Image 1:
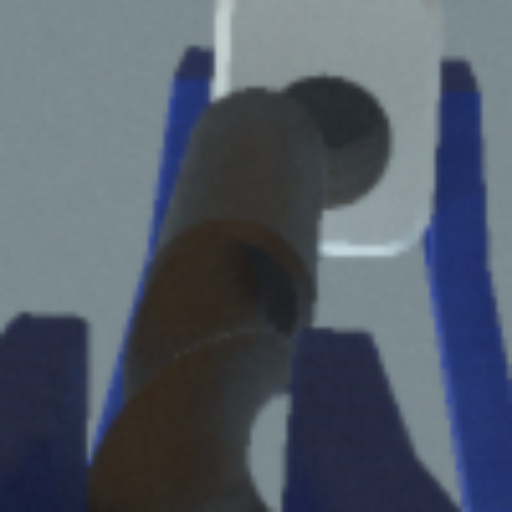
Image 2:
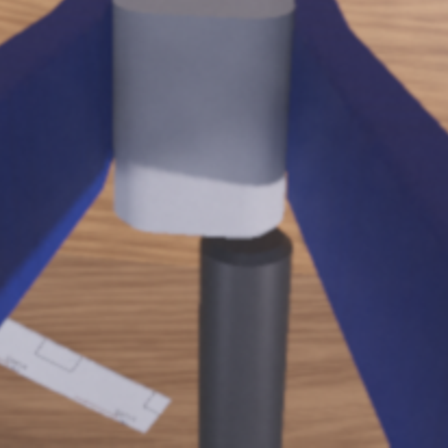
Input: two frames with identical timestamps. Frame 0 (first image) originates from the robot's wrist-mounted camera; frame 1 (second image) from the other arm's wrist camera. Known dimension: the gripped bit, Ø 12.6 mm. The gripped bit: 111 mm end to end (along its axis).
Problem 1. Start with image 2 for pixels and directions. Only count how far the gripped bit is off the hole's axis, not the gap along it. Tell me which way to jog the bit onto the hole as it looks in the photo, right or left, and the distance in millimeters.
Left, 6.1 millimeters

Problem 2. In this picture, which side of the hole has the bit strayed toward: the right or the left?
It has strayed toward the right.
